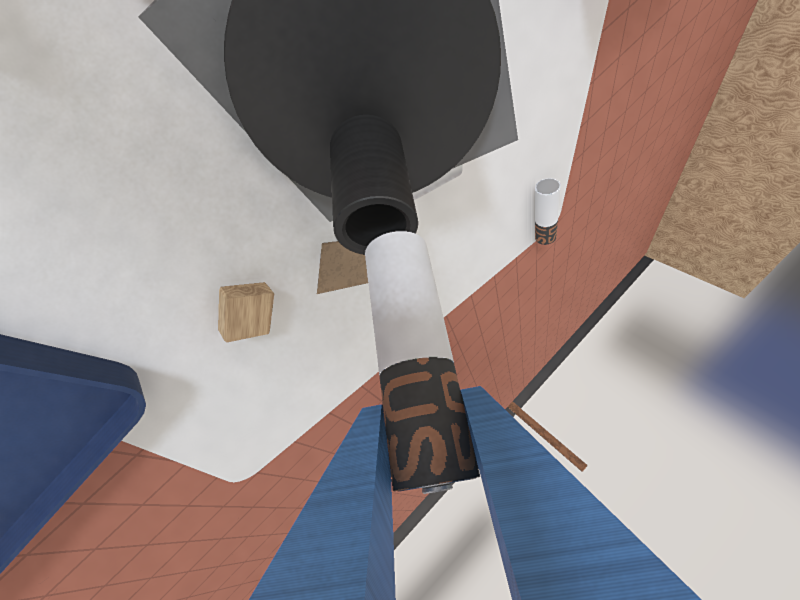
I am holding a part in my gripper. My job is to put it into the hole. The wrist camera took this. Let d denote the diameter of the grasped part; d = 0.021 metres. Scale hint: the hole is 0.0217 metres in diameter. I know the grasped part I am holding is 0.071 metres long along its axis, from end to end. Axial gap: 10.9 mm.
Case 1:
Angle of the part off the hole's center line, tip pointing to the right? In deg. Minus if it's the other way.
-1
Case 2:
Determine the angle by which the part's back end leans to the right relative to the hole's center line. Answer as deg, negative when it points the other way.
1
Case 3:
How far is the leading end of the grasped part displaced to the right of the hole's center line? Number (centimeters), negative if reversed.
0.56
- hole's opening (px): x=376, y=229
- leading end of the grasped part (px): x=396, y=251
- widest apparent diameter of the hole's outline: 61 px
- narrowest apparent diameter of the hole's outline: 42 px
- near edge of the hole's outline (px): x=372, y=207
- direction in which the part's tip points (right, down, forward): [-0.14, -0.86, 0.49]
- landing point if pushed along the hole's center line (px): x=392, y=227
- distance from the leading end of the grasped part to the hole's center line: 0.56 cm
